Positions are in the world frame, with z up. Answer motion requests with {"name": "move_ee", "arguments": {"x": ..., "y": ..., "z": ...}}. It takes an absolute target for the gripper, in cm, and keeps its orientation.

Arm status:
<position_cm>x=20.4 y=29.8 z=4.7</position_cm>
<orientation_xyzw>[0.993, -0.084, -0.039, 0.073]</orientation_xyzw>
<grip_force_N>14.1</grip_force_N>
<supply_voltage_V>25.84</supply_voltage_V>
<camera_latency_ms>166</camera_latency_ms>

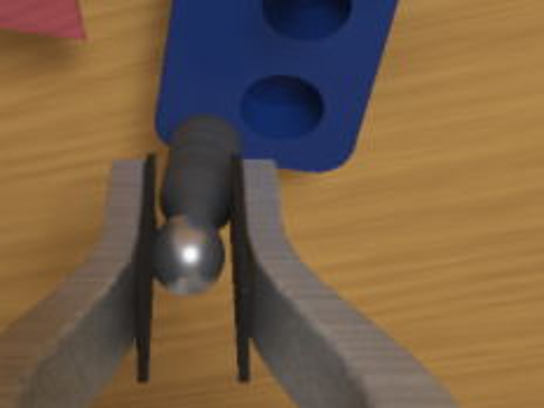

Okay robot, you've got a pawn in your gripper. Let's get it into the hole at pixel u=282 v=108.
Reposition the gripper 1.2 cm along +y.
{"name": "move_ee", "arguments": {"x": 20.4, "y": 31.0, "z": 4.7}}
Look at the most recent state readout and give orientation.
[0.993, -0.084, -0.039, 0.073]
